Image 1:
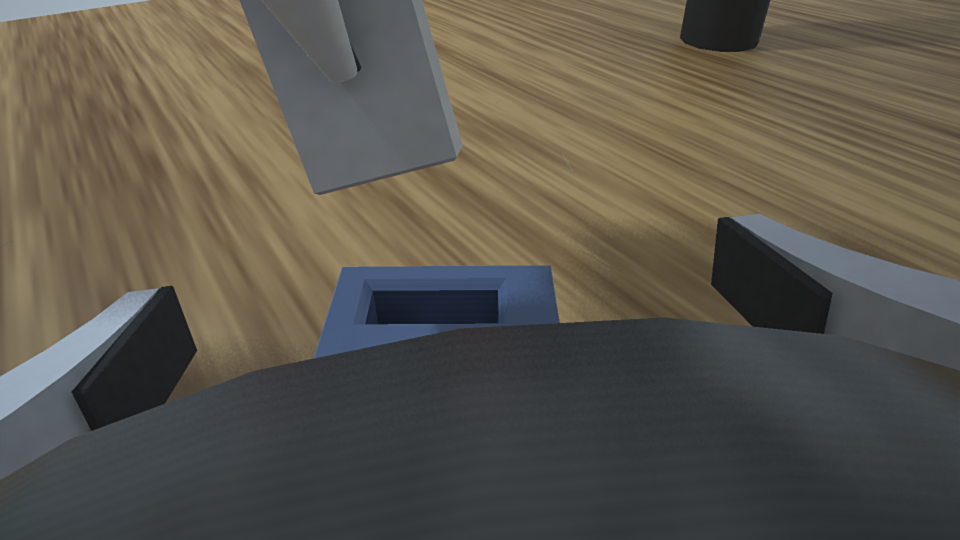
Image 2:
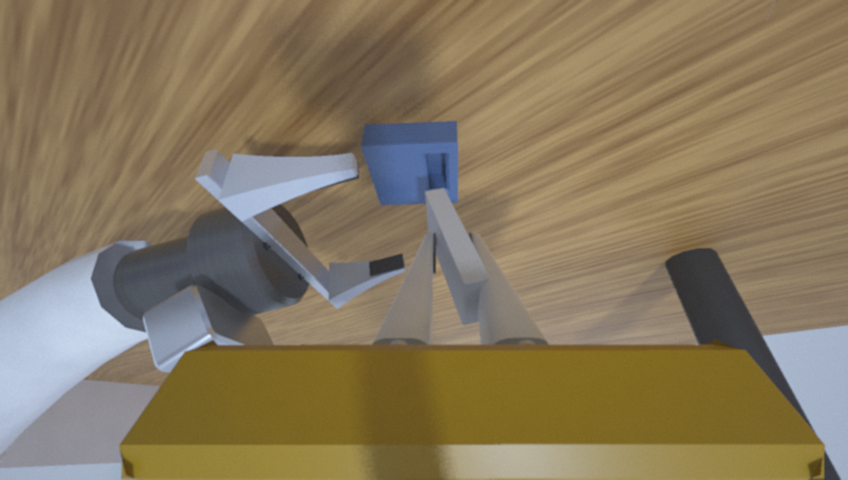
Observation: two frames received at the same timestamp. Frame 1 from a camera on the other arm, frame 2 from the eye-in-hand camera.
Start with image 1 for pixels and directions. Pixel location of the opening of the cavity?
(433, 300)
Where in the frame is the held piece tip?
(390, 172)
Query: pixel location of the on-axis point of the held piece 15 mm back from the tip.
(365, 95)
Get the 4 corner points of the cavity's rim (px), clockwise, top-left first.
(371, 284), (498, 283), (499, 317), (363, 318)
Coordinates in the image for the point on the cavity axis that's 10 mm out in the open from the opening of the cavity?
(430, 265)
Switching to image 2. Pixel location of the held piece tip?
(435, 211)
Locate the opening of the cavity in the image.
(436, 174)
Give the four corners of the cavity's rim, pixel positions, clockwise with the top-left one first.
(425, 156), (445, 155), (446, 190), (429, 191)
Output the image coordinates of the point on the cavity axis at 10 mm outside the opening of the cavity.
(436, 187)
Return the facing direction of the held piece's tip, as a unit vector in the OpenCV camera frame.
[-0.26, -0.65, 0.71]
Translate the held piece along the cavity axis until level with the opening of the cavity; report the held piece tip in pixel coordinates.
(435, 167)
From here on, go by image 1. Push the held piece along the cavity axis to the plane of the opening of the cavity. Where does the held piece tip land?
(406, 300)
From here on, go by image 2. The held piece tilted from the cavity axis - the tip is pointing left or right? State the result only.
left
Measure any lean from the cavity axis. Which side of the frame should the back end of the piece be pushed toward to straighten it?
Left
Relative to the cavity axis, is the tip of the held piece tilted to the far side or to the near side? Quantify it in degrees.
far side, 16.1 degrees
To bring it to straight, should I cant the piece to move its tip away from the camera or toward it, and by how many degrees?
Tip toward the camera, 16.1°
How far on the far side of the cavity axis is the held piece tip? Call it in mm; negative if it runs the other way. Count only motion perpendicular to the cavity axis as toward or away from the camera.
-6
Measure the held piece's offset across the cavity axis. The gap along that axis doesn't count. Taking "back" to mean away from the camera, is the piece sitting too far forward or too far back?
too far forward
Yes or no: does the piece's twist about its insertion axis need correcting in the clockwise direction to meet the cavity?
No
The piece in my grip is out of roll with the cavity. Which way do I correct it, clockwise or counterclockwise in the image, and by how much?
Counterclockwise, by 2.7°.
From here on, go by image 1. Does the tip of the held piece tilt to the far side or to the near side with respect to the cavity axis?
near side
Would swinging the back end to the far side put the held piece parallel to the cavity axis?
no
